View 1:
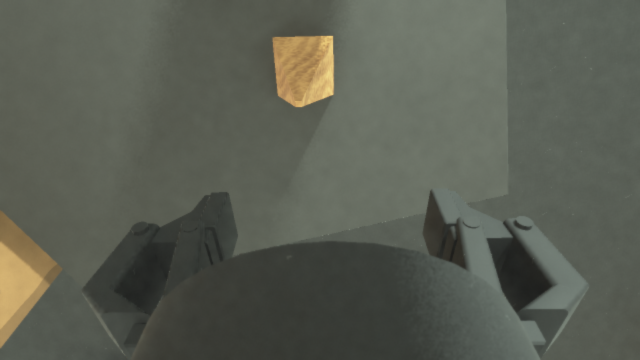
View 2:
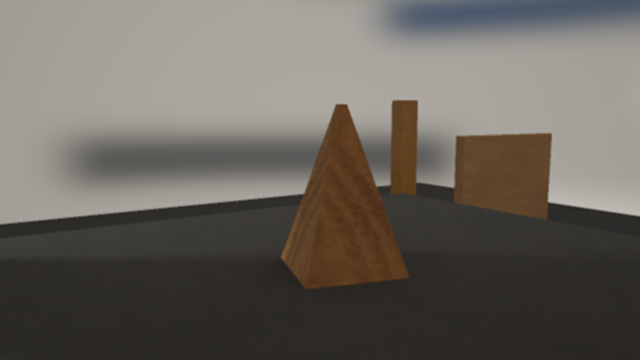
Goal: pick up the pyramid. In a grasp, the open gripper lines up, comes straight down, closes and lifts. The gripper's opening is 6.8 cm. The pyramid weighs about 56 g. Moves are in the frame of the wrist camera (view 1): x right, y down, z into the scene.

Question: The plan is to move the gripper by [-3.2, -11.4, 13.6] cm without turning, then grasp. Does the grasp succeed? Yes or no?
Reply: No

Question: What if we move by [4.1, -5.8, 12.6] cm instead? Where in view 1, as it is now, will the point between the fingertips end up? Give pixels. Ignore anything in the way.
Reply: [382, 115]

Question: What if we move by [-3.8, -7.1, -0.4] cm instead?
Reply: [218, 7]

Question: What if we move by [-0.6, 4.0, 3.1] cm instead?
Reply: [314, 297]

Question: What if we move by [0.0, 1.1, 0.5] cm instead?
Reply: [328, 241]
